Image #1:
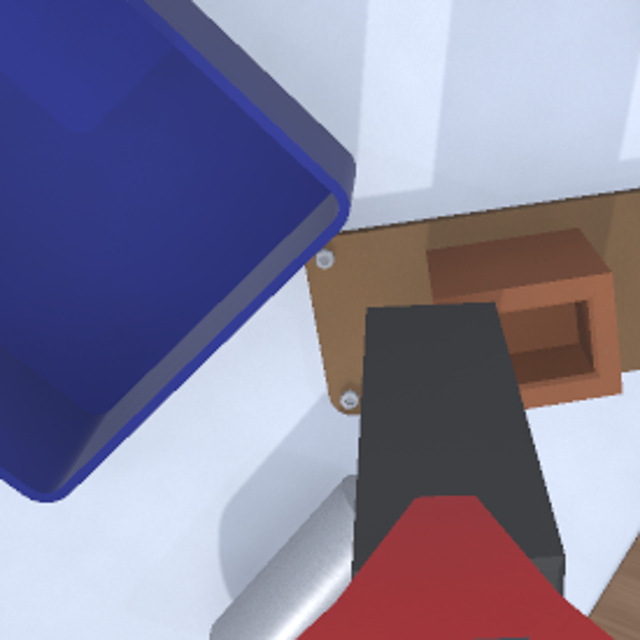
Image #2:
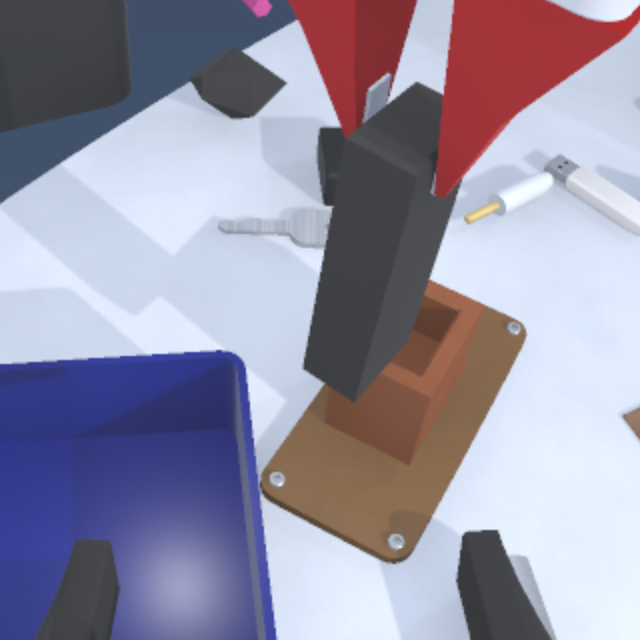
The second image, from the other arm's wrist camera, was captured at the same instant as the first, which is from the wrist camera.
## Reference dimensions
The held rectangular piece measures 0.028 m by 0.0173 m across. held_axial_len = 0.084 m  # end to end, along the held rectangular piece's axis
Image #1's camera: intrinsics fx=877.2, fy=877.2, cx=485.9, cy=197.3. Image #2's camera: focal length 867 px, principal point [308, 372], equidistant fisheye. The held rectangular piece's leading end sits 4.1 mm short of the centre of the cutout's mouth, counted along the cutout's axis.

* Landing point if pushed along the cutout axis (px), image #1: [430, 330]
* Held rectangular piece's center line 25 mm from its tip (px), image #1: [437, 395]
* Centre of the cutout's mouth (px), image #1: [530, 348]
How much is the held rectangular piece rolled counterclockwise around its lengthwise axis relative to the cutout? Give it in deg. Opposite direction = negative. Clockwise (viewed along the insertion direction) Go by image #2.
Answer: -7
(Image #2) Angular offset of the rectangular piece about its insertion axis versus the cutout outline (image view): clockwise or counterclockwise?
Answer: clockwise
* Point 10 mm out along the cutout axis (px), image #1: [537, 366]
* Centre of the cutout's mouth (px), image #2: [412, 327]
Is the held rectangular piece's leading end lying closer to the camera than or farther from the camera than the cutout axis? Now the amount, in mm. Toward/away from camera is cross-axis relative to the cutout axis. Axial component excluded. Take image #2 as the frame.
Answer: 18.8 mm closer
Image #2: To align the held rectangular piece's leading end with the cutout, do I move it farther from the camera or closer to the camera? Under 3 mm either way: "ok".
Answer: Farther
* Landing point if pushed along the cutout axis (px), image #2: [354, 365]
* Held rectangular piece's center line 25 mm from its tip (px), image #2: [371, 299]
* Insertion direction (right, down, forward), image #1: [-0.11, -0.24, 0.96]
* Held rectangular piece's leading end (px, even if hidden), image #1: [431, 338]
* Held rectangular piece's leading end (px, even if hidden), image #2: [356, 356]
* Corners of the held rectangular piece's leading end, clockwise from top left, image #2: [359, 315], [402, 343], [352, 400], [307, 370]
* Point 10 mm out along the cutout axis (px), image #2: [418, 304]
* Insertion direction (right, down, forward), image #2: [-0.07, 0.60, 0.80]
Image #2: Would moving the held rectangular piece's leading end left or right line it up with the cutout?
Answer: Right
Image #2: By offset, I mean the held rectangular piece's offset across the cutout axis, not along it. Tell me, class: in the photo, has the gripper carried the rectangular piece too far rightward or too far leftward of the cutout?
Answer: It has carried it too far leftward.
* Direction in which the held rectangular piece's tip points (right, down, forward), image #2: [-0.11, 0.57, 0.81]
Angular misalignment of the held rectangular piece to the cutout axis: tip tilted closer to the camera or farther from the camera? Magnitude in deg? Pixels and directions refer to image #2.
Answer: 1 degree farther
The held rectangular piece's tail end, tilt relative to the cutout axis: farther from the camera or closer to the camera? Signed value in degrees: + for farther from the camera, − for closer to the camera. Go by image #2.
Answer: -1
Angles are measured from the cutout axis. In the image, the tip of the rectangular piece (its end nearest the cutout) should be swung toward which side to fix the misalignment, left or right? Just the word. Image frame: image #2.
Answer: right
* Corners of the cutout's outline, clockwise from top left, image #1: [463, 320], [588, 301], [595, 374], [473, 394]
